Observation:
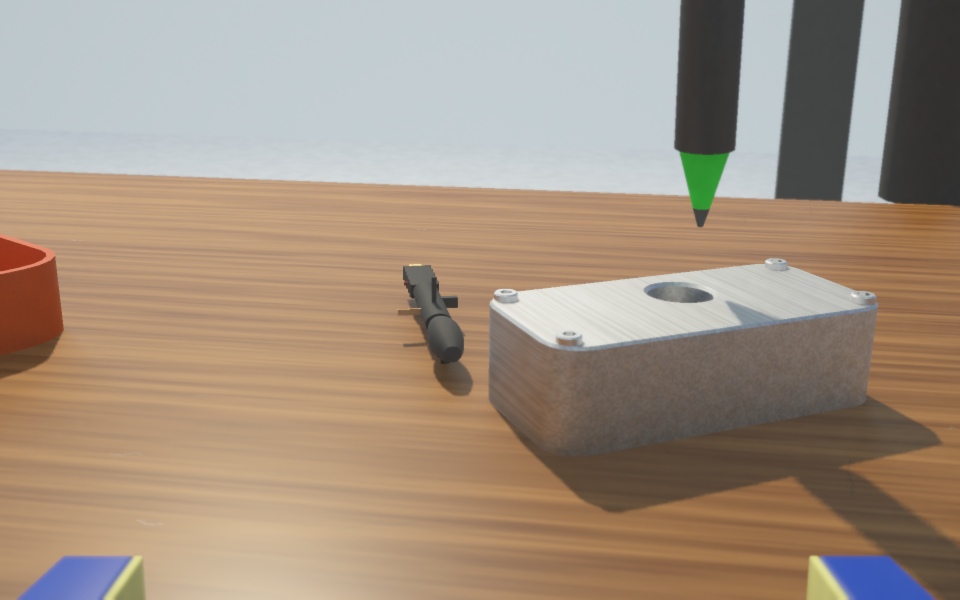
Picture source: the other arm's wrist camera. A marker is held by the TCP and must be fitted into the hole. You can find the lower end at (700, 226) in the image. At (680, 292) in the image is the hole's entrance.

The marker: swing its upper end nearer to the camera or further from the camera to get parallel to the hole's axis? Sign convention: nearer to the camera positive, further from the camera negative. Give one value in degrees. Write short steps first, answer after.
If it were straight, the marker would be seen about 77° from end-on
It's seen about 74° from end-on
Its upper end leans 77 - 74 = 3° nearer to the camera, so its lower end points further from the camera
Answer: -3

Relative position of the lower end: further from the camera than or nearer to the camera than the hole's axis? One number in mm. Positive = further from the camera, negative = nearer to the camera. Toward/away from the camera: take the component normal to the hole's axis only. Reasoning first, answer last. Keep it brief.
Lower end at (700, 226), hole at (680, 292)
Gap along the axis ≈ 16.3 mm
Pushed straight in, it lands at (695, 284)
Its miss has a component of 8.4 px further from the camera
Scale that way ≈ 1.04 px/mm
Offset = 8.4 / 1.04 = 8.1 mm
Answer: 8.1
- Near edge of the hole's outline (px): (679, 301)
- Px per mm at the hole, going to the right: 3.8
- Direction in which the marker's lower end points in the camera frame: [0.02, 0.94, 0.35]
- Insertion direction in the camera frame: [-0.01, 0.96, 0.30]
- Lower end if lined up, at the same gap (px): (684, 232)
